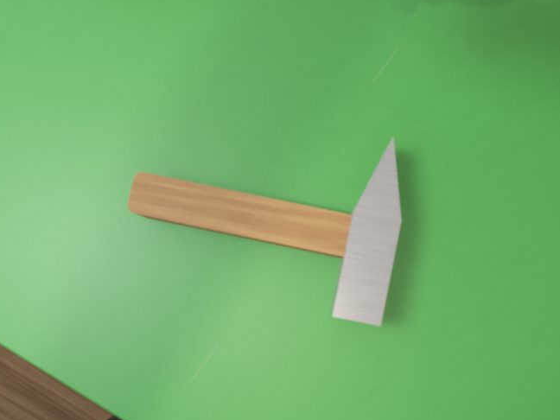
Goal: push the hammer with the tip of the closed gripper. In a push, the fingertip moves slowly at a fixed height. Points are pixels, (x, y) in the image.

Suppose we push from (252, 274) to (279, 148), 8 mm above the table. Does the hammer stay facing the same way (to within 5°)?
No.
